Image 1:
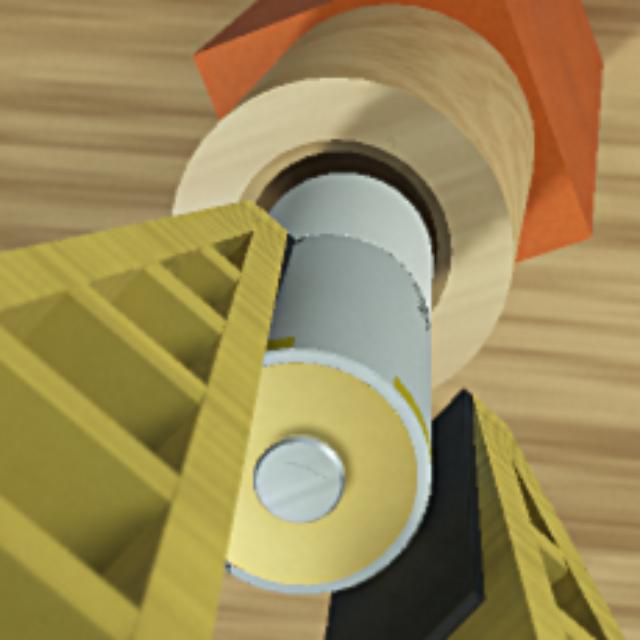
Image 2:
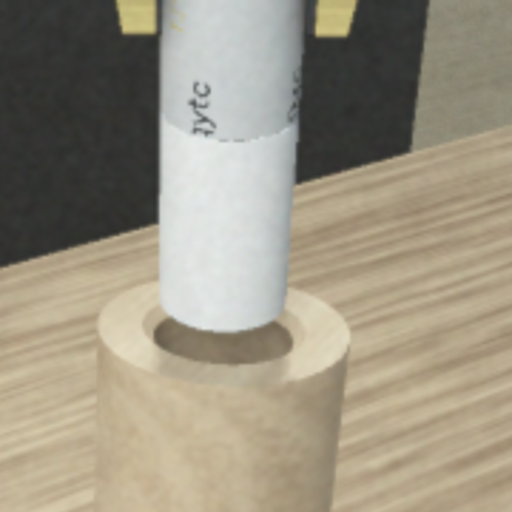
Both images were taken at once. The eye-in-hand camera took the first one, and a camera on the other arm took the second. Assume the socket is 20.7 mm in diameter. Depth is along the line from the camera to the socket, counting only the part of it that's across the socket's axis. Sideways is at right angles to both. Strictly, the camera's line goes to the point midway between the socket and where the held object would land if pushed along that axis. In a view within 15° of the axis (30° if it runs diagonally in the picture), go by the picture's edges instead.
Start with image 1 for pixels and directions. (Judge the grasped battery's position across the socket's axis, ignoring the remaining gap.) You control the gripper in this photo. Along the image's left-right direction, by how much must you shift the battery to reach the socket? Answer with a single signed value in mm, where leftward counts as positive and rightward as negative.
+0.9 mm
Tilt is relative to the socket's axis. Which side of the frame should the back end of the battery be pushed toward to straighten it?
Left
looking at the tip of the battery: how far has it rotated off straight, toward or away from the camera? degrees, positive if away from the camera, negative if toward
+6°
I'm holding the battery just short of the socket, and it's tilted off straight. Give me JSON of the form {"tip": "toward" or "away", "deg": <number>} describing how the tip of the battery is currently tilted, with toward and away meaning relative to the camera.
{"tip": "away", "deg": 6}
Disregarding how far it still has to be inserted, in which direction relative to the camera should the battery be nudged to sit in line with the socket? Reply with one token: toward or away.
away
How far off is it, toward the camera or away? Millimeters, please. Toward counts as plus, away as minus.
+0.9 mm
